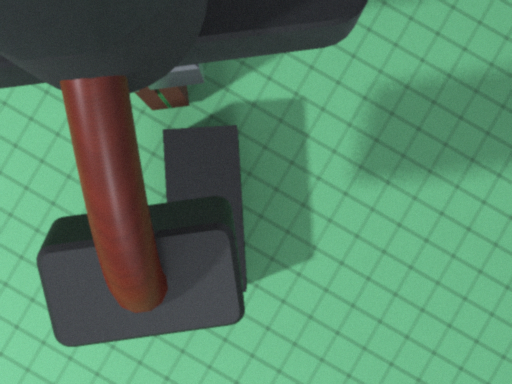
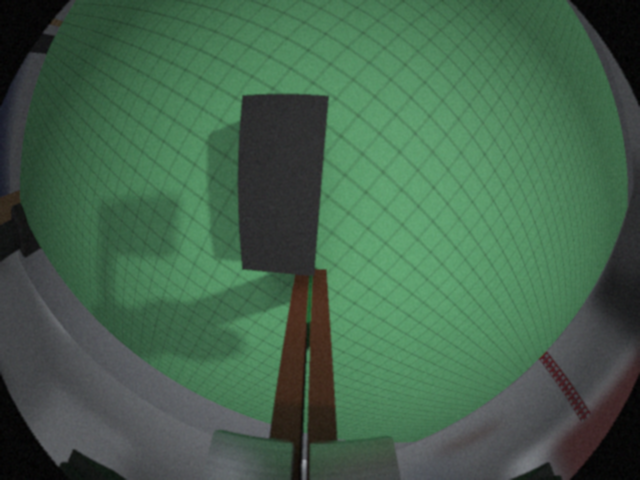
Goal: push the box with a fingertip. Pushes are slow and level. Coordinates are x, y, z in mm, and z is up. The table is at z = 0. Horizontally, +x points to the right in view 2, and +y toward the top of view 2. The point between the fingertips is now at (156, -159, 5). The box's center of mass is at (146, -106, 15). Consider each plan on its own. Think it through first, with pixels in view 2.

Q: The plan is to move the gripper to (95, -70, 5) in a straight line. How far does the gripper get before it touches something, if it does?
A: Path of the gripper's tip: (311, 281) to (186, 117)
Height above the table: 5 mm to 5 mm
After 15 mm, a finger hits the box at (309, 247).
Answer: About 15 mm

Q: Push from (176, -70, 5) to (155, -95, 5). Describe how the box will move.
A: Center of mass: (284, 183)
Path: (356, 101) to (308, 155)
The line of the push goes through the center of mass.
The fingertip meets that side 55° from head-on, so it slides along it, and the force ends up right of the center of mass.
That turns it counterclockwise.
Answer: It slides, and turns counterclockwise by about 15° (seen from above).

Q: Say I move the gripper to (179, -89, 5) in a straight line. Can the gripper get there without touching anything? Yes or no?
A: Path of the gripper's tip: (311, 281) to (362, 142)
Height above the table: 5 mm to 5 mm
After 13 mm, a finger hits the box at (314, 274).
Answer: No
